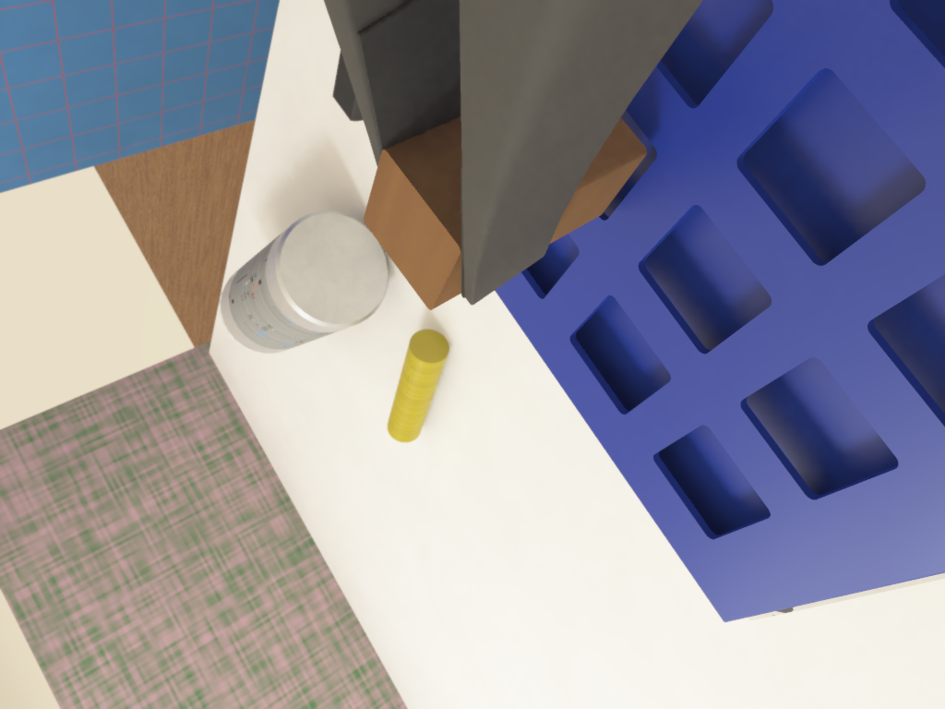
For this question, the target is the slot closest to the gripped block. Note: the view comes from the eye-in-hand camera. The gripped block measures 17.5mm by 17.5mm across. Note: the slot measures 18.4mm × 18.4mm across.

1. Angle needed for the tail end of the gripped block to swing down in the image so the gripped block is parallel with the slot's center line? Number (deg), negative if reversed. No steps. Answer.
-4
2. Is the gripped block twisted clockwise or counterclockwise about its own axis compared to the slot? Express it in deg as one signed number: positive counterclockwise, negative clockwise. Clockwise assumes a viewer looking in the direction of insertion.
0
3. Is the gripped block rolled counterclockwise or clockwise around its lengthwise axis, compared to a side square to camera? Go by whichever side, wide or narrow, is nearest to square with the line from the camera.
Counterclockwise
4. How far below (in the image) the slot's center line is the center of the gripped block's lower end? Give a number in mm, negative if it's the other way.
-0.8
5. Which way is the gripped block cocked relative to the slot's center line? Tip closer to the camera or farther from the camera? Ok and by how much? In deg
Closer, 1°
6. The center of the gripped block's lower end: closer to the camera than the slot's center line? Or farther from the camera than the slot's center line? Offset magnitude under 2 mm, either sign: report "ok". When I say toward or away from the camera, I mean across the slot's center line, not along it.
ok
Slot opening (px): (596, 146)
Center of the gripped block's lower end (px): (588, 144)
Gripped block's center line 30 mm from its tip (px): (438, 218)
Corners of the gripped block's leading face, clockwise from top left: (575, 64), (649, 151), (599, 217), (535, 138)
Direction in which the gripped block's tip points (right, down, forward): [0.76, -0.47, 0.45]
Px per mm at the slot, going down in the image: 6.4
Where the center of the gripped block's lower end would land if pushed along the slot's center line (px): (601, 139)
